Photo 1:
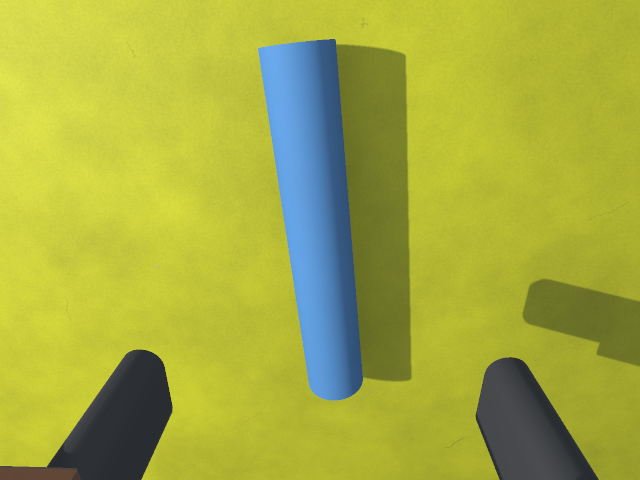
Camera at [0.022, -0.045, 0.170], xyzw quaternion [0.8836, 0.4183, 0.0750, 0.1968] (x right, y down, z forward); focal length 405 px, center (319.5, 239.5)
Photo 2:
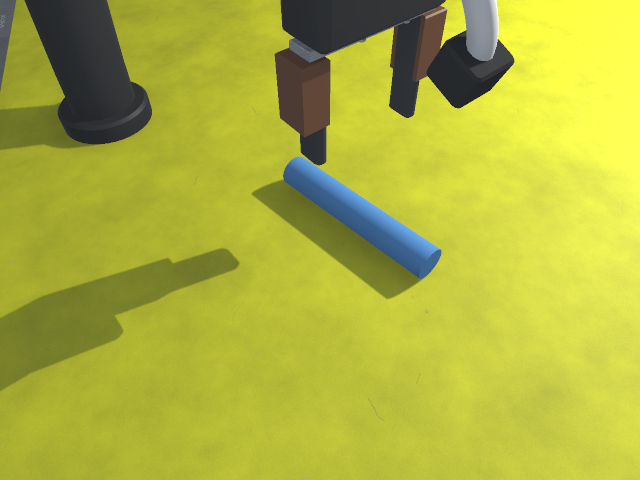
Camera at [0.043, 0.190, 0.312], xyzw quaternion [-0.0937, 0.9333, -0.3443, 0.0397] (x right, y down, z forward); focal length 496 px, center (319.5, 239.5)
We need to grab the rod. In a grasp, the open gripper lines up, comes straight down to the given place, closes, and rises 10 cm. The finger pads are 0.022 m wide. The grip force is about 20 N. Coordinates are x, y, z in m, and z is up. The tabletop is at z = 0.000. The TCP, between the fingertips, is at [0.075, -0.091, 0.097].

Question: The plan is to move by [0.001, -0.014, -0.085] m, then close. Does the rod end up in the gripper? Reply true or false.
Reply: true

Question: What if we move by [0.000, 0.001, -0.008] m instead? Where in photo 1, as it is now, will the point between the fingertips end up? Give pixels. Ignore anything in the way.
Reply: [327, 360]
